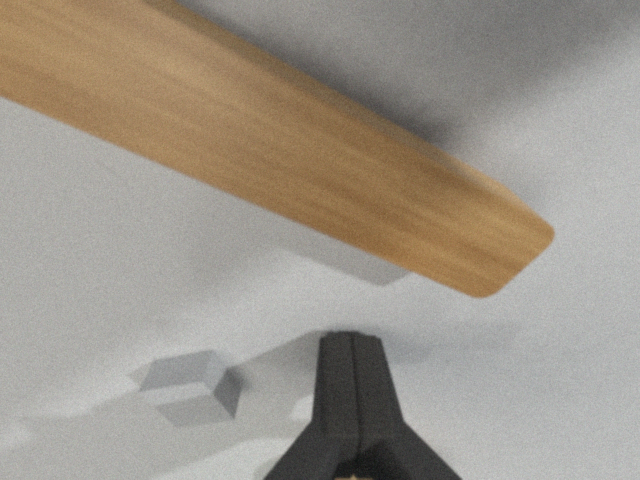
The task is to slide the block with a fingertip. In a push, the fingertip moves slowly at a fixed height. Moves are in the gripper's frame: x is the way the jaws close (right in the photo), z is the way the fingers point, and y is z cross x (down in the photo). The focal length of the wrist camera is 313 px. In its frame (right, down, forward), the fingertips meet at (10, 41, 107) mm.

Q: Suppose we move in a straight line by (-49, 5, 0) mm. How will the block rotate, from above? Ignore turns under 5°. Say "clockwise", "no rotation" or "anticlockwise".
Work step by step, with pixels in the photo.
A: The push goes from (348, 359) to (207, 367).
In the photo, it goes mostly left.
The center of mass is at (194, 389). Projected to the push's height, it's at (196, 384).
The push's line passes above the center of mass.
Pushing left, above the center of mass, turns it counterclockwise.
Answer: anticlockwise

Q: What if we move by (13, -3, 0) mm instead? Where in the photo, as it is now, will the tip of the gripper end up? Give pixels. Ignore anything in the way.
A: (386, 354)
